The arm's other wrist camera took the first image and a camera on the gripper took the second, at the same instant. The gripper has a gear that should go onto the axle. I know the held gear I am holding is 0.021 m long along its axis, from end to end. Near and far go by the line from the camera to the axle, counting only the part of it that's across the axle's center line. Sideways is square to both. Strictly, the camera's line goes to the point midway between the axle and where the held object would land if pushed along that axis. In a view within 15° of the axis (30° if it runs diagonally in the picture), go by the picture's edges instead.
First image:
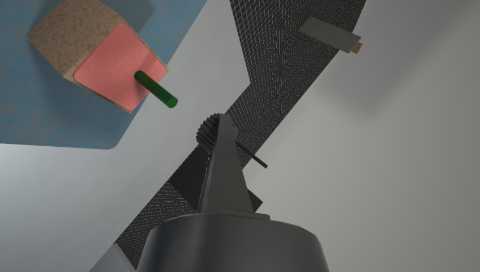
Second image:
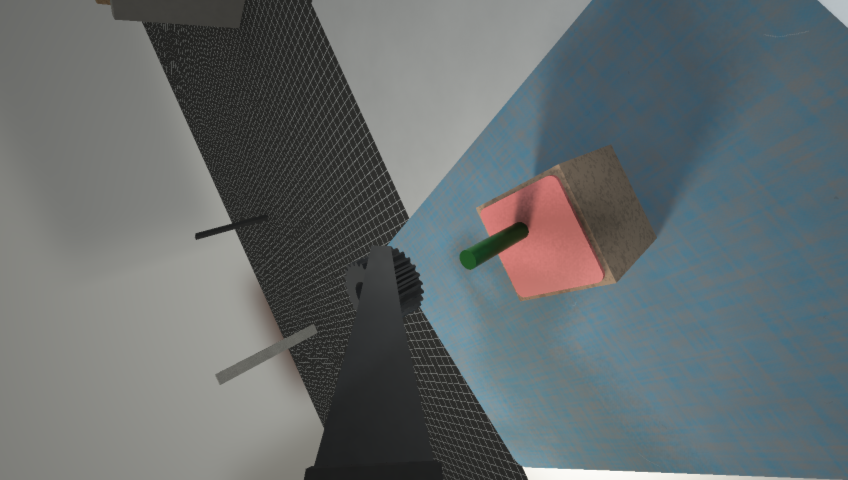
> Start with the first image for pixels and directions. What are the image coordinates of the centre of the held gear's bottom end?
[209, 128]
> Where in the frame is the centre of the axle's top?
[172, 102]
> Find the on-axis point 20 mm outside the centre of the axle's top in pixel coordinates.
[186, 114]
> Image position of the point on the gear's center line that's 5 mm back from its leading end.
[213, 131]
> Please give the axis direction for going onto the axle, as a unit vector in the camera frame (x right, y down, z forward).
[-0.74, -0.57, 0.35]
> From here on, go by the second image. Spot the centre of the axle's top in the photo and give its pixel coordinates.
[467, 259]
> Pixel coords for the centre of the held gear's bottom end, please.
[399, 279]
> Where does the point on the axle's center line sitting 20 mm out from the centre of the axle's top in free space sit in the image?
[443, 273]
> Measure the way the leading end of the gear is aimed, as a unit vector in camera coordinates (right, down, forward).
[0.71, -0.32, 0.63]
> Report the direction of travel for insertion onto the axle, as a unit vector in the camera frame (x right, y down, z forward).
[0.71, -0.32, 0.63]
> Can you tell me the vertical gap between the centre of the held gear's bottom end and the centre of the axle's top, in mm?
44.0 mm
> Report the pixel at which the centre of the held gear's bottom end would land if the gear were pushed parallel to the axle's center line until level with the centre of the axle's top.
[457, 249]
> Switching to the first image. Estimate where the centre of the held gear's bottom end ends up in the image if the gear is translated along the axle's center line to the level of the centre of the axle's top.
[179, 103]
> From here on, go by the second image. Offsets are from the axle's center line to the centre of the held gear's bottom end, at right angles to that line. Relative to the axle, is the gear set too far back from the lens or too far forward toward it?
Too far back from the lens, 2.8 mm.
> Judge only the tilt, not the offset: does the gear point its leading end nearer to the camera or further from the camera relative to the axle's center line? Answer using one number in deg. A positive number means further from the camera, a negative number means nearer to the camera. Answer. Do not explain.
0.0
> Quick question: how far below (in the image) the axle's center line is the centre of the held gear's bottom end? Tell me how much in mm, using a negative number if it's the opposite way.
-7.8
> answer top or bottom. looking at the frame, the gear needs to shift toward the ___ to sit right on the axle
bottom
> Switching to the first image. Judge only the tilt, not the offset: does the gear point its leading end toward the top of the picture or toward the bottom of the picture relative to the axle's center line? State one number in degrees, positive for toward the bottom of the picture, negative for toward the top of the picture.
0.0
